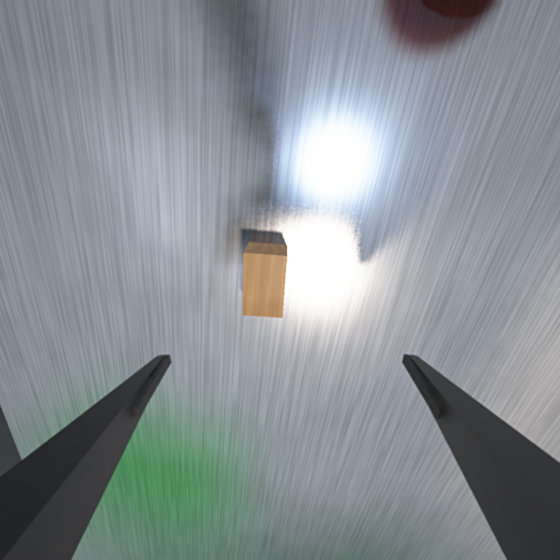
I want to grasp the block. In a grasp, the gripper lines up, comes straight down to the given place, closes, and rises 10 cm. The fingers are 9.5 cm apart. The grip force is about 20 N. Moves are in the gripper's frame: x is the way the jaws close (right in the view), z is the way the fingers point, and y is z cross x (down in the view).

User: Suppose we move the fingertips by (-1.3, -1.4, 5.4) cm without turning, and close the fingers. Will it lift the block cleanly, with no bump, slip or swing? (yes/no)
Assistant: yes

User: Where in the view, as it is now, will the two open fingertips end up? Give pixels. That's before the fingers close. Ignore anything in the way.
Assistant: (180, 277) and (345, 276)

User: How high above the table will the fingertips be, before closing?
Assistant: 0.7 cm

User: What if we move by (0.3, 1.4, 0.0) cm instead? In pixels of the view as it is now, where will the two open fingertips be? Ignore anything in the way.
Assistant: (182, 384) and (402, 385)

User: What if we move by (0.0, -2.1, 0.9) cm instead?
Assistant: (170, 302) and (402, 301)

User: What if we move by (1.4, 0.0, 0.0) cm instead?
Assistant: (204, 358) and (436, 357)

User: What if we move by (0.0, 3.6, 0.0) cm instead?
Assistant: (183, 419) and (389, 420)

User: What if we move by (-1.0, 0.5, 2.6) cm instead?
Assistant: (173, 332) and (359, 332)

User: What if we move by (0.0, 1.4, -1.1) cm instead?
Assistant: (166, 403) and (407, 404)
